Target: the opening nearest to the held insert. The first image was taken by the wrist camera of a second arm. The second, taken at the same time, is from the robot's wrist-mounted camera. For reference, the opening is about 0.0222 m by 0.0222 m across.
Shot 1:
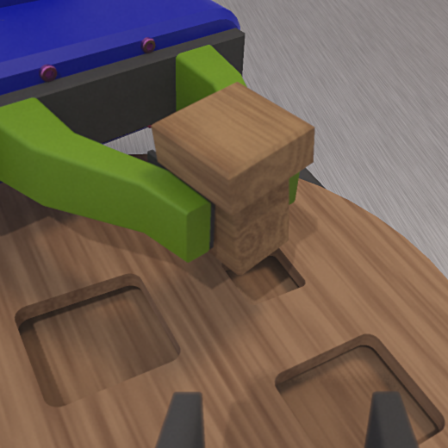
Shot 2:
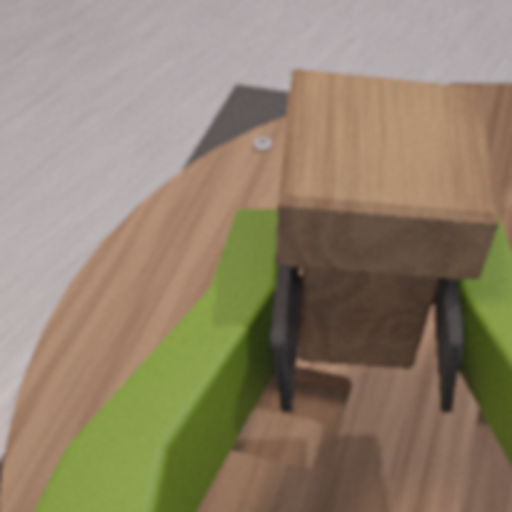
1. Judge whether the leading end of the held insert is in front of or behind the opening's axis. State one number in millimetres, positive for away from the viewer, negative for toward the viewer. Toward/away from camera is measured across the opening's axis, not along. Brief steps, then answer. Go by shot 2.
Shot 2: tip at [356, 319], opening at [287, 411]
Shot 1: tip at [242, 240], opening at [263, 273]
Let g be the gap along the axis, d the offset away from shot 2's camera, and s the offset to the right in shot 2
s ≈ 14.1 mm
In shot 2 it looks 13.9 mm out along the axis: 0.55 g + 0.84 d - 0.07 s = 13.9
In shot 1 it looks 8.8 mm out along the axis: 0.69 g - 0.42 d - 0.59 s = 8.8
Solving: g = 25.5 mm, d = 1.1 mm
Answer: +1.1

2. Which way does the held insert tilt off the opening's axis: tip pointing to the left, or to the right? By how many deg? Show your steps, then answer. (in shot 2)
Tip at [356, 319]
30 mm back along its center line: [378, 197]
If it were straight, that would be at [354, 191]
The difference has a component of 23.0 px to the right
At about 6.74 px/mm, that's 23.0 / 6.74 = 3.4 mm
Its rear end leans asin(3.4 / 30) = 7° that way, so its tip points to the left
Answer: Left, 7°

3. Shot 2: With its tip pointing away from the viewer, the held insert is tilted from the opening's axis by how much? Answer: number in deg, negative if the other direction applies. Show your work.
Tip at [356, 319]
30 mm back along its center line: [378, 197]
If it were straight, that would be at [354, 191]
The difference has a component of 6.4 px toward the viewer
At about 4.57 px/mm, that's 6.4 / 4.57 = 1.4 mm
Its rear end leans asin(1.4 / 30) = 3° that way, so its tip points away from the viewer
Answer: +3

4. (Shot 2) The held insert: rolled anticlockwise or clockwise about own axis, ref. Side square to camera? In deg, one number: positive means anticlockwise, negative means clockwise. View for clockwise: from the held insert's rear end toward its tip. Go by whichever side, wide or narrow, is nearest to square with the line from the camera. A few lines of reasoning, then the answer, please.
Across its tip, its midline runs from [301, 315] to [410, 323]
Square to the camera, that would run from [302, 310] to [409, 329]
So it's rolled about 7° anticlockwise
Answer: +7

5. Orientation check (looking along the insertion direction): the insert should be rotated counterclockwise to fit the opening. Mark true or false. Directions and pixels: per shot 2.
False

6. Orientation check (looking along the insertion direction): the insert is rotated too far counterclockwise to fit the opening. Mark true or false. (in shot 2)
True

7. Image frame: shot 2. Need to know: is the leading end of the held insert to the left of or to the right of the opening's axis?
Right

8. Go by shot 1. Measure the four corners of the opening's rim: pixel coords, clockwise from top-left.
[218, 261], [275, 242], [308, 284], [250, 307]

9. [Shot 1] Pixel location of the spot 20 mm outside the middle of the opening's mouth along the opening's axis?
[268, 229]

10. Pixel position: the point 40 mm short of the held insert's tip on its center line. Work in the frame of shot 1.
[233, 128]

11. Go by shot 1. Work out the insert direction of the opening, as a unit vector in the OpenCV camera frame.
[-0.15, 0.74, 0.66]

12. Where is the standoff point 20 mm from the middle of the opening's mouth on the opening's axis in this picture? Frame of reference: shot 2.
[278, 350]

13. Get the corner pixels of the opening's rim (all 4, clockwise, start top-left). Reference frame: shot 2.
[253, 356], [355, 377], [325, 472], [213, 446]

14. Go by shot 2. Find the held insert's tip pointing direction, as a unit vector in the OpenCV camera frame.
[-0.12, 0.63, 0.77]

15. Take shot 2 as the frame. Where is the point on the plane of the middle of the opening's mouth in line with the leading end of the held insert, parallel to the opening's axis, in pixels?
[357, 400]

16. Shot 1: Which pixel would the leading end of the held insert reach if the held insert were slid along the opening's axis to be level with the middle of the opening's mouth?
[237, 297]
